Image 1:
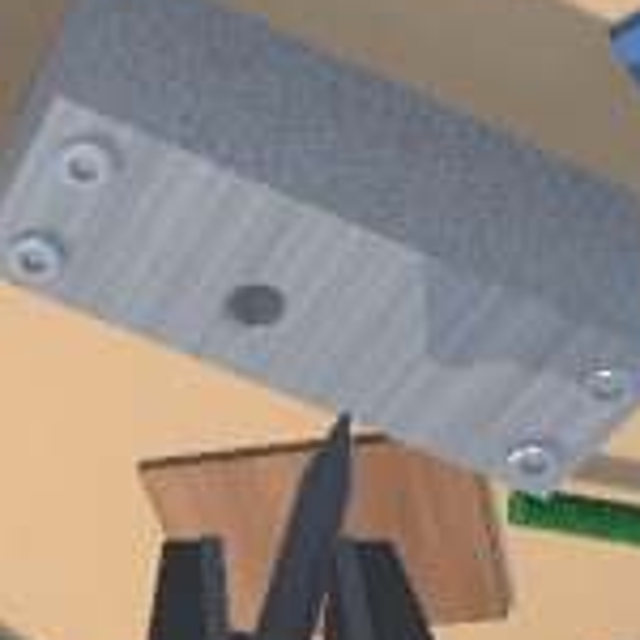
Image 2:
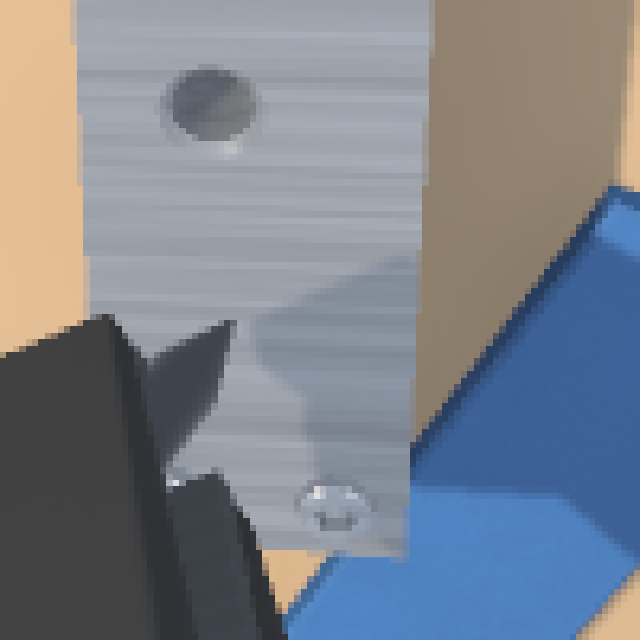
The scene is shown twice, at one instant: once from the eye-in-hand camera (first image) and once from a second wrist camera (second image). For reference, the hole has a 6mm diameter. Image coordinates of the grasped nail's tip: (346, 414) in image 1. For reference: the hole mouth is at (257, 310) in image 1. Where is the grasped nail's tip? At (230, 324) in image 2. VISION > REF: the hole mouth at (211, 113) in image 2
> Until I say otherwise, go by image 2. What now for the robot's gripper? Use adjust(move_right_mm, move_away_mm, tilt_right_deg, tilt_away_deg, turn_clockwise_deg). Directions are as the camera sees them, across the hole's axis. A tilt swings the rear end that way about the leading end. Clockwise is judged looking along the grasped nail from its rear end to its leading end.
adjust(-2.6, -9.3, 22, 2, 0)
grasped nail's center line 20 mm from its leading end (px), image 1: (293, 600)
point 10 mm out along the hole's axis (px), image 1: (253, 377)
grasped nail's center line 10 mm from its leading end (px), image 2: (166, 402)
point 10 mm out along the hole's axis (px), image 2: (203, 194)
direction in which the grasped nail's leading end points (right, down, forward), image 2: [0.54, -0.40, 0.74]
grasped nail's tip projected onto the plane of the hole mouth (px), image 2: (238, 221)
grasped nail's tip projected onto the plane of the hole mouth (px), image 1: (346, 332)
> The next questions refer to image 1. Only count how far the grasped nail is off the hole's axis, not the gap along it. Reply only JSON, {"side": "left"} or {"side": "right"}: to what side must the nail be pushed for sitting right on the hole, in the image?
{"side": "left"}
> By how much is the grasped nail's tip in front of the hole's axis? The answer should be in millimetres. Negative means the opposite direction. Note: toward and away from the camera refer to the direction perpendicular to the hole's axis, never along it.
-2.6
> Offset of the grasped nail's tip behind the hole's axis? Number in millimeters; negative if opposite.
2.6
